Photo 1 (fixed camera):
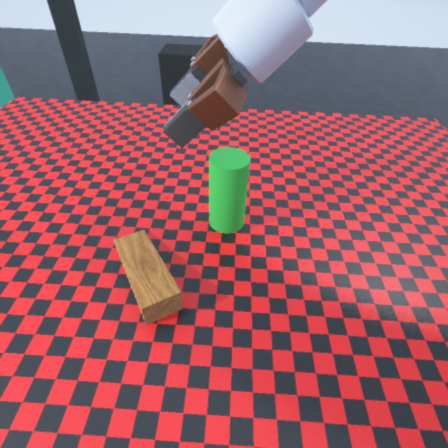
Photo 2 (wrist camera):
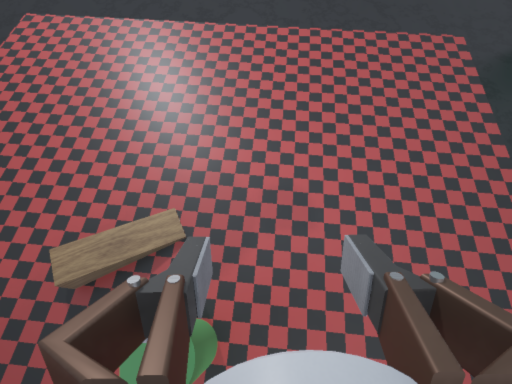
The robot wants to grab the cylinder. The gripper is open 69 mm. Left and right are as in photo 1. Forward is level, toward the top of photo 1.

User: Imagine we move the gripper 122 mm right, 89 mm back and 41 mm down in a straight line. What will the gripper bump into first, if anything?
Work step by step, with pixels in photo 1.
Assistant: Path of the gripper's tip: (175, 117) to (310, 212)
Height above the table: 84 mm to 43 mm
After 25 mm, a finger hits the cylinder at (209, 158).
Answer: The cylinder
